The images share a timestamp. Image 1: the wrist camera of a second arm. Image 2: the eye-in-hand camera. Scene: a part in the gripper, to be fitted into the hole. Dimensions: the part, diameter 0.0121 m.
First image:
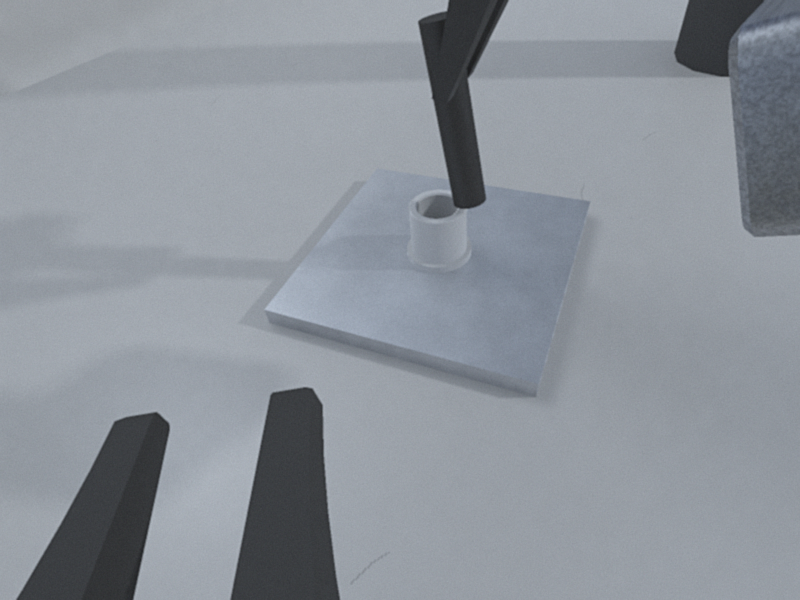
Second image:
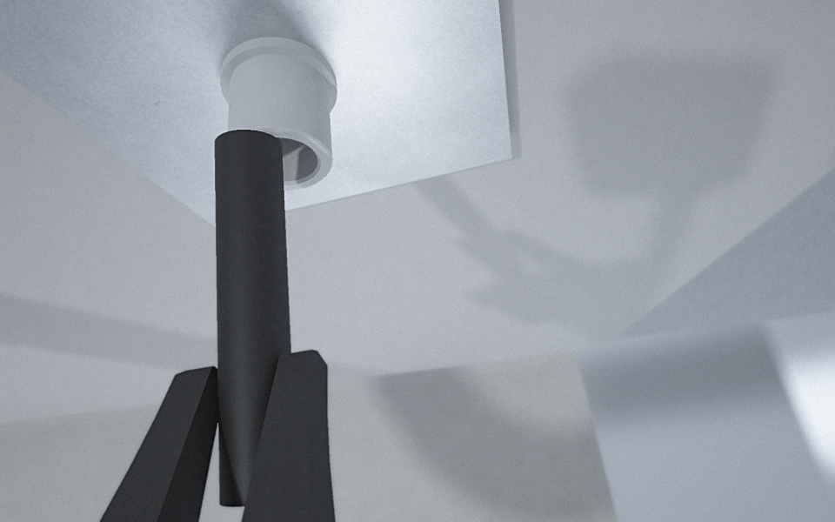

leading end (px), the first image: (469, 200)
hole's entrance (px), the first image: (437, 205)
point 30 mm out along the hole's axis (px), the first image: (434, 131)
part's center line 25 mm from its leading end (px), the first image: (458, 135)
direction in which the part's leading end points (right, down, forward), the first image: [0.23, 0.77, 0.59]
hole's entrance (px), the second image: (280, 163)
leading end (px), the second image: (249, 145)
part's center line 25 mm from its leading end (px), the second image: (252, 274)
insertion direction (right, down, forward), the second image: [-0.12, -0.91, 0.40]
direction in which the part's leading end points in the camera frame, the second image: [-0.10, -0.97, 0.21]
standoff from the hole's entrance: 5 mm
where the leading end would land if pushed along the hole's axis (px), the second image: (249, 126)
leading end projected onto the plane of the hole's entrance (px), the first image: (469, 210)

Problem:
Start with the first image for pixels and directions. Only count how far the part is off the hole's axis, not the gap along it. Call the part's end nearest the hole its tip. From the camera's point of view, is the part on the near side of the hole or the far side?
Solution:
The near side.

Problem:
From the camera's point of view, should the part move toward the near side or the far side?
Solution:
Toward the far side.

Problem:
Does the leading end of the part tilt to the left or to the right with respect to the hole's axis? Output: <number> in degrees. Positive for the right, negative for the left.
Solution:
9

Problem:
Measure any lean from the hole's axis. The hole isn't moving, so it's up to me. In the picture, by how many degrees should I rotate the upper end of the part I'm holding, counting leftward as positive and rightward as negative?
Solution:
-9°

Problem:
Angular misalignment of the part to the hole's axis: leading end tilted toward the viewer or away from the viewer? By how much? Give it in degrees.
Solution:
7° toward

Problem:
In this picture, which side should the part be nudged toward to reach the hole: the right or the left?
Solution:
It should be nudged toward the left.

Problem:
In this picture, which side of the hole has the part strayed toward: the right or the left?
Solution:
It has strayed toward the right.

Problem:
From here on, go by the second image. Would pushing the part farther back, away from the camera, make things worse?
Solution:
No

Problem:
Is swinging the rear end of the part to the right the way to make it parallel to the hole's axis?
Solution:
no

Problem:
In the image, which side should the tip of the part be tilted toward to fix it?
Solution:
Right
